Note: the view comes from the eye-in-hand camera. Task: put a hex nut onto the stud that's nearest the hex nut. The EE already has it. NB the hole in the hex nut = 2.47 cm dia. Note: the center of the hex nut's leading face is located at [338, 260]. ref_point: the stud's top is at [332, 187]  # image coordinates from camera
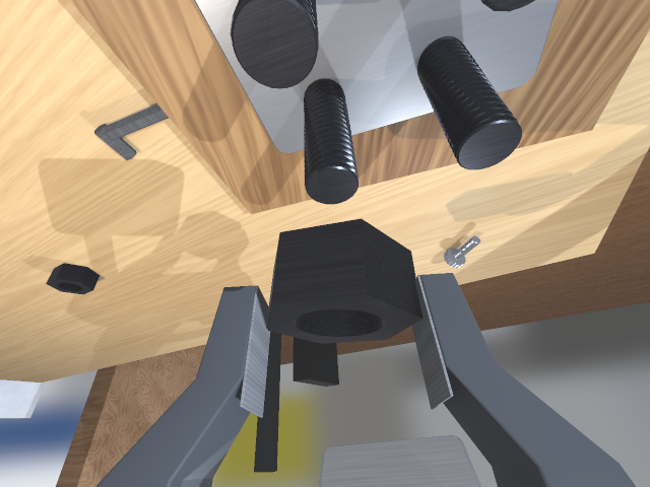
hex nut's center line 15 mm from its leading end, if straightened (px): [342, 305]

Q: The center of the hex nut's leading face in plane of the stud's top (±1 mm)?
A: no
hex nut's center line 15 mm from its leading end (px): [338, 305]
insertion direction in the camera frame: [-0.05, -0.84, 0.55]

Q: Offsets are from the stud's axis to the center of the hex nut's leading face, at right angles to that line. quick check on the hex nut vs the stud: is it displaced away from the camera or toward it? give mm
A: toward the camera, 12.1 mm

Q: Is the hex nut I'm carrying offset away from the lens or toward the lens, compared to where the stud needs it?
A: It's offset toward the lens.

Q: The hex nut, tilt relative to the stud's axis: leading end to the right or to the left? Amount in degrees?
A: 4 deg right

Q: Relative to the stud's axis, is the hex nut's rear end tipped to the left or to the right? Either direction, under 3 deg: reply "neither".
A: left
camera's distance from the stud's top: 12.5 cm
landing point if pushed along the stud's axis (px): [329, 166]
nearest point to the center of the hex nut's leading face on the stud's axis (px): [340, 277]
